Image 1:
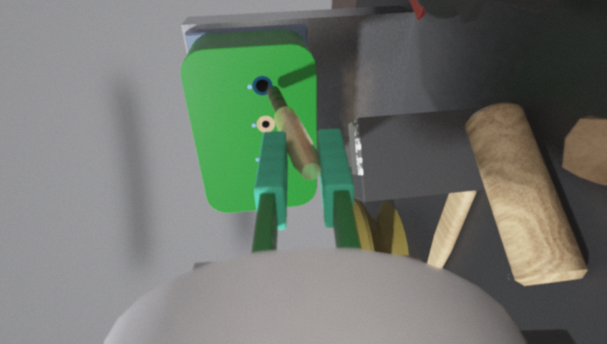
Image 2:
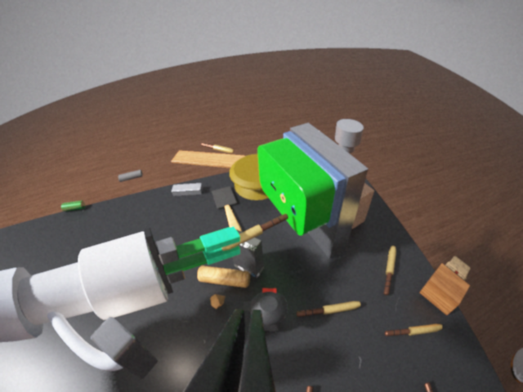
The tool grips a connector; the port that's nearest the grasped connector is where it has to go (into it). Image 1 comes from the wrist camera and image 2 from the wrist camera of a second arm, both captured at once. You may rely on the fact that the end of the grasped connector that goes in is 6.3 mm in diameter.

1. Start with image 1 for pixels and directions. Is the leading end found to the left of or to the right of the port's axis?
Right
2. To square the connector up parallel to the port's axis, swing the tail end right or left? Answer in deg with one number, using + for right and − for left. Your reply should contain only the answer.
-6
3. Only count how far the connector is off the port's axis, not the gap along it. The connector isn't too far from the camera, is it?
Yes, it is.
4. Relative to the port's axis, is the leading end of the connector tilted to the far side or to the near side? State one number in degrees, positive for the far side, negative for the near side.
-1
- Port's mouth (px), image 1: [262, 85]
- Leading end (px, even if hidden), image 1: [273, 91]
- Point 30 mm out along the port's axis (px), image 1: [265, 109]
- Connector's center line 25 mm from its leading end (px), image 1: [283, 112]
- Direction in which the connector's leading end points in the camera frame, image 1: [-0.22, -0.54, 0.81]
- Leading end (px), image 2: [287, 215]
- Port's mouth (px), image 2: [293, 210]
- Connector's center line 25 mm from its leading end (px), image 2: [265, 226]
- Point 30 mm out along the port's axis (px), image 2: [266, 222]
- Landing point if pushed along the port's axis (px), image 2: [292, 213]
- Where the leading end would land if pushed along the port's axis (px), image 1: [272, 87]
